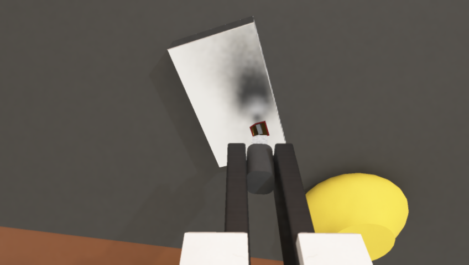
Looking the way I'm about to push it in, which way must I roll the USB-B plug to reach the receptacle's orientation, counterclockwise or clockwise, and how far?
Counterclockwise, 18°.

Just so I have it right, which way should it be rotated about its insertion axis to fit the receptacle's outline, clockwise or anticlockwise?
Anticlockwise

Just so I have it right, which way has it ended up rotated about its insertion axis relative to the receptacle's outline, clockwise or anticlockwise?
Clockwise

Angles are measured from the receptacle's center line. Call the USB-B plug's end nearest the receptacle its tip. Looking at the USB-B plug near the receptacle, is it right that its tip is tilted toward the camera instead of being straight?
No

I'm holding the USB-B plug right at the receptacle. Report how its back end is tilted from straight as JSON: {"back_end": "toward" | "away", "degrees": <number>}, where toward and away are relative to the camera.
{"back_end": "toward", "degrees": 7}

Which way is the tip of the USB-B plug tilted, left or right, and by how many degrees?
Right, 2 degrees

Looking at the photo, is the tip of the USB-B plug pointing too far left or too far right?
It's pointing too far right.

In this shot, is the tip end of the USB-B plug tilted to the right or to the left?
It's tilted to the right.
